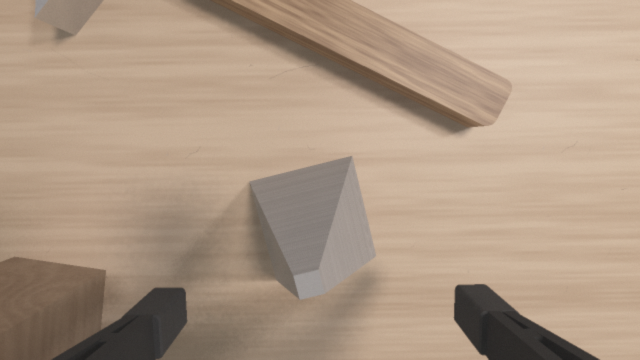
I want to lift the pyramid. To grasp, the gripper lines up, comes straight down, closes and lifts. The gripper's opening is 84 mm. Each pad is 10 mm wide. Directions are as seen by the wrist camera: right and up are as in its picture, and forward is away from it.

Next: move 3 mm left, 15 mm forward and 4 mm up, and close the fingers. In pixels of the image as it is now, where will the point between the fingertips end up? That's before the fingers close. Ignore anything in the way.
(312, 279)

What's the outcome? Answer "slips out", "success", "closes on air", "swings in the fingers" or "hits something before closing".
success
